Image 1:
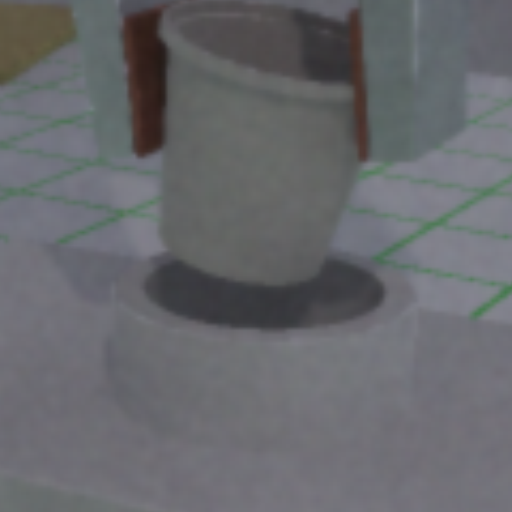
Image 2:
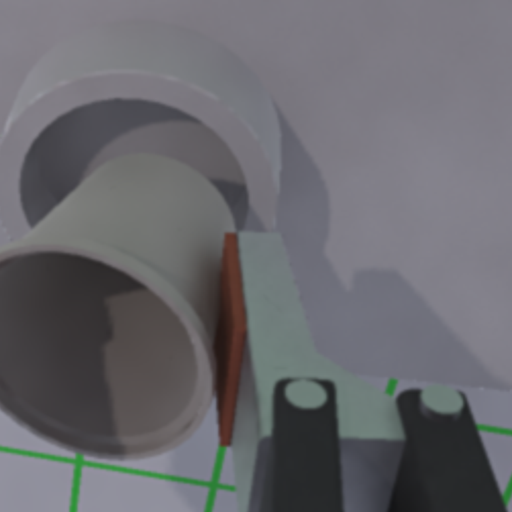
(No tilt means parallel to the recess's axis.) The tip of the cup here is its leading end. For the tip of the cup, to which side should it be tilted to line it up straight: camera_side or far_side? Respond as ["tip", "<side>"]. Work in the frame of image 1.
["tip", "camera_side"]
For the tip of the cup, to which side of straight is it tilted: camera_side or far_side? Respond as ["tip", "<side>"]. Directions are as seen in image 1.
["tip", "far_side"]
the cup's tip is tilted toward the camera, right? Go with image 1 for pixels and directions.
no
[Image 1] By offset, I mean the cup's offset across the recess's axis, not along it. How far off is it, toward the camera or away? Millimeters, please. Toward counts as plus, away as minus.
-2 mm
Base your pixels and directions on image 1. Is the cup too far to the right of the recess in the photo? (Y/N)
N
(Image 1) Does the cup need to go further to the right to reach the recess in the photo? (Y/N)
Y
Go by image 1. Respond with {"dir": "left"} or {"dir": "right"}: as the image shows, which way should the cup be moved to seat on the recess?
{"dir": "right"}
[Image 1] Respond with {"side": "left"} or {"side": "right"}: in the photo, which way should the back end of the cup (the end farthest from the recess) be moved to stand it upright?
{"side": "left"}
